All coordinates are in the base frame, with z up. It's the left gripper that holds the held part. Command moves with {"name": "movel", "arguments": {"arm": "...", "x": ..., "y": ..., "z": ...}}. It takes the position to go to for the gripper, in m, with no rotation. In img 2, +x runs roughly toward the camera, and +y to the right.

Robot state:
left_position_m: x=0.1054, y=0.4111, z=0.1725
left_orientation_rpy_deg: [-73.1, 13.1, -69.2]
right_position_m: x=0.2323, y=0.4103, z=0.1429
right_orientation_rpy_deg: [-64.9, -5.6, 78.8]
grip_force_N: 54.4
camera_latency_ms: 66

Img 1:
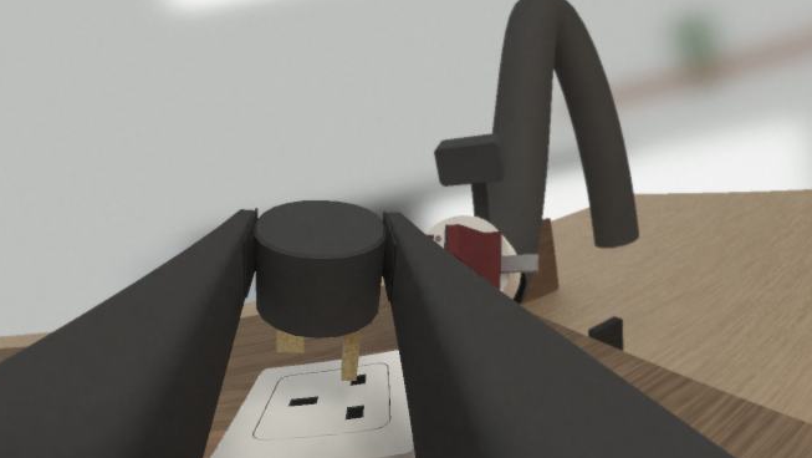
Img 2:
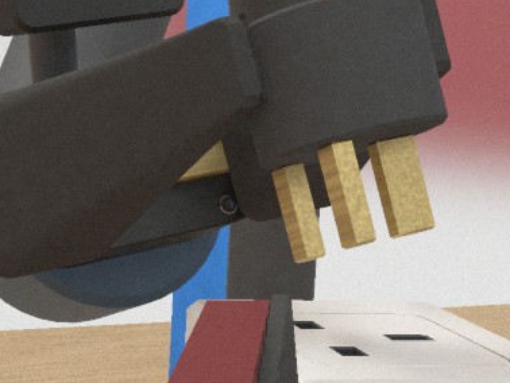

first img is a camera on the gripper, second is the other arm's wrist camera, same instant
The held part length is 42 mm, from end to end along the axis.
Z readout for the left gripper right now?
0.1725 m
